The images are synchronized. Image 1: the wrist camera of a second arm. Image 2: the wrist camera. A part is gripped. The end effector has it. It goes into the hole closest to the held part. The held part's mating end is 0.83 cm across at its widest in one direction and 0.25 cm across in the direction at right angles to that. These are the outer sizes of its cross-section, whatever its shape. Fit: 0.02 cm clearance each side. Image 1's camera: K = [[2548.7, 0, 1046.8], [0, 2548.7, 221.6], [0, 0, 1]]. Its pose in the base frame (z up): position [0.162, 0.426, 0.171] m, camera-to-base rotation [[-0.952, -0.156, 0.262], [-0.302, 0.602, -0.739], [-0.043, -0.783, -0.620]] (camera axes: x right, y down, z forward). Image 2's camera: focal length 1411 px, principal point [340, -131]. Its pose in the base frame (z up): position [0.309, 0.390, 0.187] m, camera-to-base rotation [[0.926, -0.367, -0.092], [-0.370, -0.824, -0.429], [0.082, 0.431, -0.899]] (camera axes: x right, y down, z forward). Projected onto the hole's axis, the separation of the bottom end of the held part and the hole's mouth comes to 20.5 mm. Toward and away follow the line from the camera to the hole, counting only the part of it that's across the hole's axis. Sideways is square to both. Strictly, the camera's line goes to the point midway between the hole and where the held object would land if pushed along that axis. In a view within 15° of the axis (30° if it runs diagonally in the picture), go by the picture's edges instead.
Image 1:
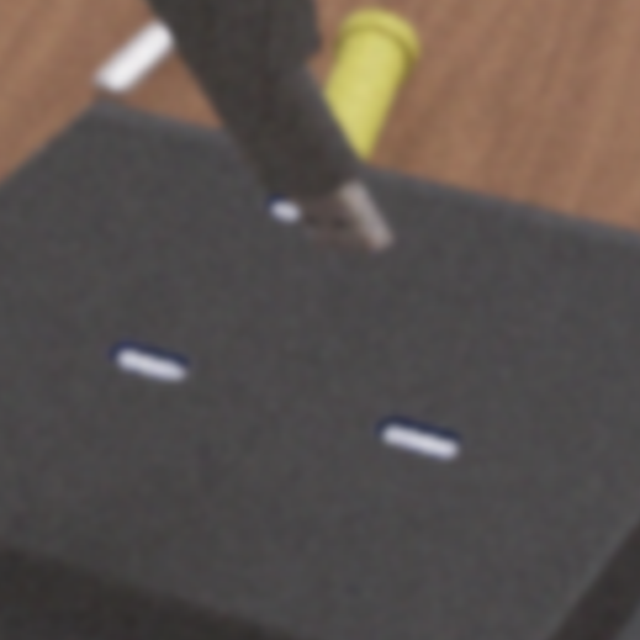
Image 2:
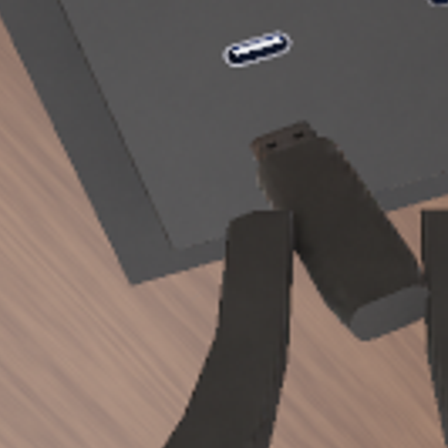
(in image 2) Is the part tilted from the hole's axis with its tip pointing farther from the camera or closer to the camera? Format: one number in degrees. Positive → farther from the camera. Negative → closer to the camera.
8
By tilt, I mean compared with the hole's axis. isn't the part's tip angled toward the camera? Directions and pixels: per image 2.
no
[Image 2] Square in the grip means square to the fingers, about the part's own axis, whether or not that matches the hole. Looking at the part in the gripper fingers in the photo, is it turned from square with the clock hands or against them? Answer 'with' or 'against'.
against
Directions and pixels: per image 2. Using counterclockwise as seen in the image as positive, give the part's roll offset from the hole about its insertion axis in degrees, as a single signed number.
-6
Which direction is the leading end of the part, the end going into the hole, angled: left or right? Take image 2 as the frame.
left
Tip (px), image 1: [353, 243]
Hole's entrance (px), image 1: [418, 435]
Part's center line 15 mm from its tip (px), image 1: [266, 99]
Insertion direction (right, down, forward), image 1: [0.04, 0.78, 0.62]
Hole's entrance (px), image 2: [257, 49]
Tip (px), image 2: [280, 136]
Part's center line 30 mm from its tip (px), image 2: [359, 262]
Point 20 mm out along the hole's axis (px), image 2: [262, 134]
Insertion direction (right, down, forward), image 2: [-0.08, -0.43, 0.90]
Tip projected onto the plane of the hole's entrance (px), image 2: [273, 49]
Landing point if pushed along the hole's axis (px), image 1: [402, 423]
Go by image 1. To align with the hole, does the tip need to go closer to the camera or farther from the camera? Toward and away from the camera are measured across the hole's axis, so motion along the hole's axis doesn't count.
Closer
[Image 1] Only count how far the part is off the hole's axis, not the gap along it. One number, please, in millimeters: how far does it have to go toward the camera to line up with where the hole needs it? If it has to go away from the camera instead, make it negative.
+2 mm
